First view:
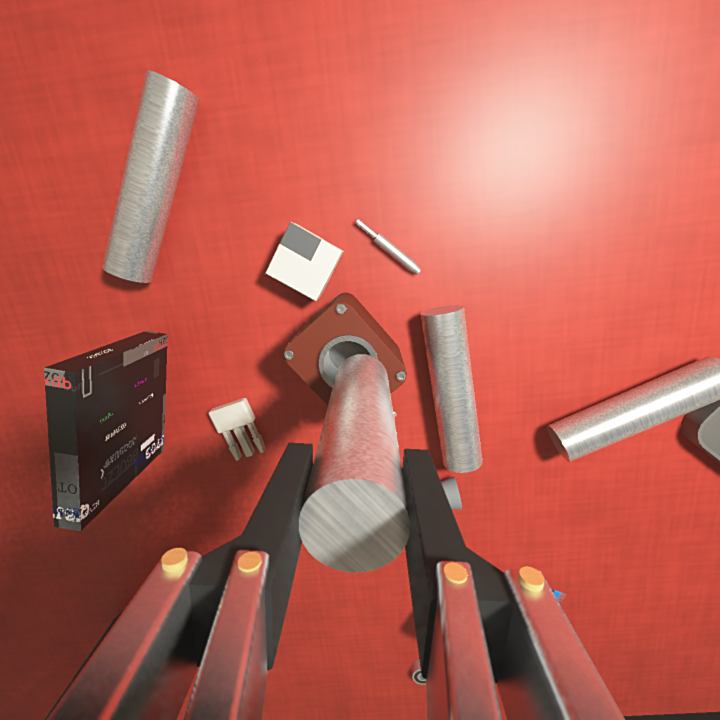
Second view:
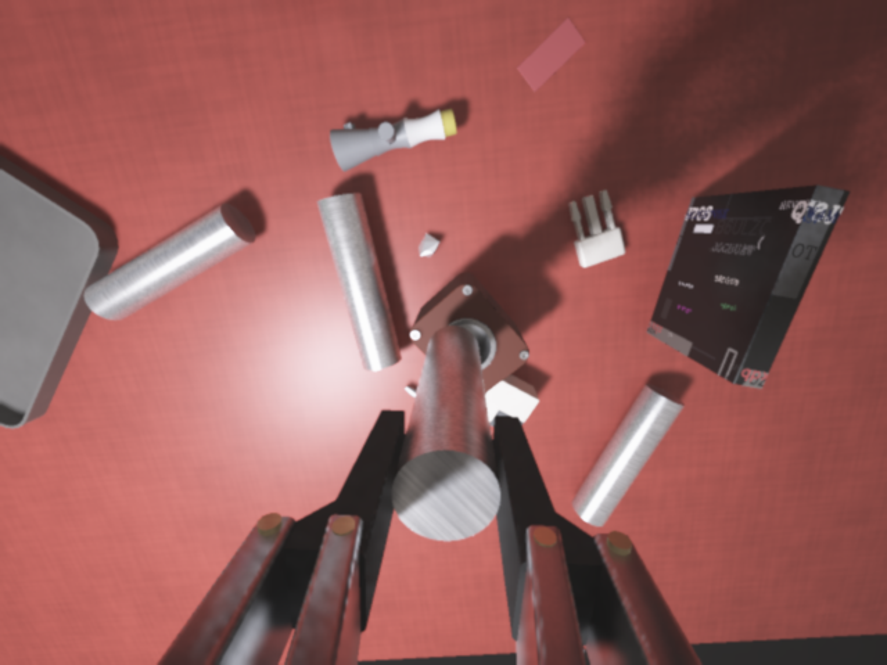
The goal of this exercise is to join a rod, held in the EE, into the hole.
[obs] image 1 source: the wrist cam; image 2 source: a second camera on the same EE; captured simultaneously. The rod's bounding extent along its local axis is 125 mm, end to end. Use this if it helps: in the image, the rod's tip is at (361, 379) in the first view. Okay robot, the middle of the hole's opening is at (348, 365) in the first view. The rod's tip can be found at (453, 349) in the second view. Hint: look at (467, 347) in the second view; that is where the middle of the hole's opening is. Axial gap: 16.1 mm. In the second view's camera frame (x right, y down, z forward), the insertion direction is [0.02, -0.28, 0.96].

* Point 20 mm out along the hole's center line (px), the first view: (346, 375)
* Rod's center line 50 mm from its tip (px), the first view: (360, 414)
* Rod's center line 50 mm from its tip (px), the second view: (451, 384)
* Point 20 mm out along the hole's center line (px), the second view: (467, 358)
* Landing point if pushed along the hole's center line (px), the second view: (453, 341)
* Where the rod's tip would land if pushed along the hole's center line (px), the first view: (362, 371)
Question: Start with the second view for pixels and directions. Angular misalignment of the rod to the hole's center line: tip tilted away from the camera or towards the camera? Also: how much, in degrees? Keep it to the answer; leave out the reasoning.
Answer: 0.0°
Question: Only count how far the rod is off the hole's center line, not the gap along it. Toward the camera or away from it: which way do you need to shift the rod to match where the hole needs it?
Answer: Away
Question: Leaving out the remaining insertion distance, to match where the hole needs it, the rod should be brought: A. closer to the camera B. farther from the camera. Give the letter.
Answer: B
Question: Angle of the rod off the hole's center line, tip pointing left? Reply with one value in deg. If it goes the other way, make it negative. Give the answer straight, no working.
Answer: 0.0
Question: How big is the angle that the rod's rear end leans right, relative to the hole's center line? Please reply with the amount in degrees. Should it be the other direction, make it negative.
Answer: 0.0
